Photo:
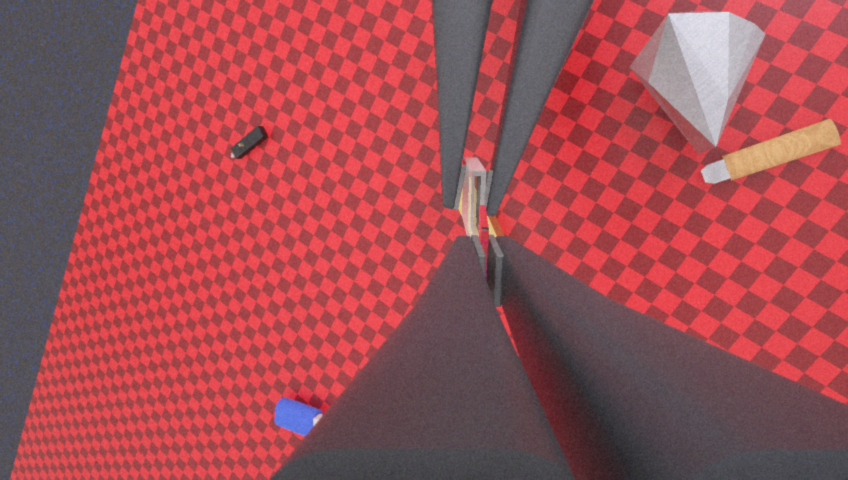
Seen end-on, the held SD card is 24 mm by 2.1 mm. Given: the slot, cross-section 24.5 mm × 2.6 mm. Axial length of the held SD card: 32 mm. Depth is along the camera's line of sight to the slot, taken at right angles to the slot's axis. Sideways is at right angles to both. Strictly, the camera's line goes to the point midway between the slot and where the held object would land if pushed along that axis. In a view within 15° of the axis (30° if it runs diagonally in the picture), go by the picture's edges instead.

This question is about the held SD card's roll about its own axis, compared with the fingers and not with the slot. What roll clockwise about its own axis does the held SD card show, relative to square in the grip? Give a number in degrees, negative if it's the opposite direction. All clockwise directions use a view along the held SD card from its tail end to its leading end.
0
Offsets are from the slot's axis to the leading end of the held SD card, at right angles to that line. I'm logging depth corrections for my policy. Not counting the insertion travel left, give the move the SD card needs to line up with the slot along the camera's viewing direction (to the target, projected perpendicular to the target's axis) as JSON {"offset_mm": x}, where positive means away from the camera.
{"offset_mm": -4.2}
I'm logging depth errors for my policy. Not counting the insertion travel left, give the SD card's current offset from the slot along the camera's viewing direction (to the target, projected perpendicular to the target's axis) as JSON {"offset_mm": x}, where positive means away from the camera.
{"offset_mm": 4.2}
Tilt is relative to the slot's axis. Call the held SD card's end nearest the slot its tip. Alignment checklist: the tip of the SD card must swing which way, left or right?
left
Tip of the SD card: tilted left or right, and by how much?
Right by 4°
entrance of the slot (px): (476, 205)
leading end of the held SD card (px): (481, 237)
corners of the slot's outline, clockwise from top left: (474, 175), (481, 175), (478, 234), (472, 233)
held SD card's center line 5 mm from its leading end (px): (481, 241)
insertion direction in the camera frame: [0.02, -0.28, 0.96]
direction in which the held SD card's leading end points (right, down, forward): [0.09, -0.28, 0.96]
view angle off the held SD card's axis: 17°
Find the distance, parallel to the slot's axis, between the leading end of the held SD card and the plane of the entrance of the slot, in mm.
Can't tell exactly from nearly end-on: roughly 13 to 34 mm. A side view would help.
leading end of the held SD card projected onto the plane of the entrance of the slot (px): (474, 217)
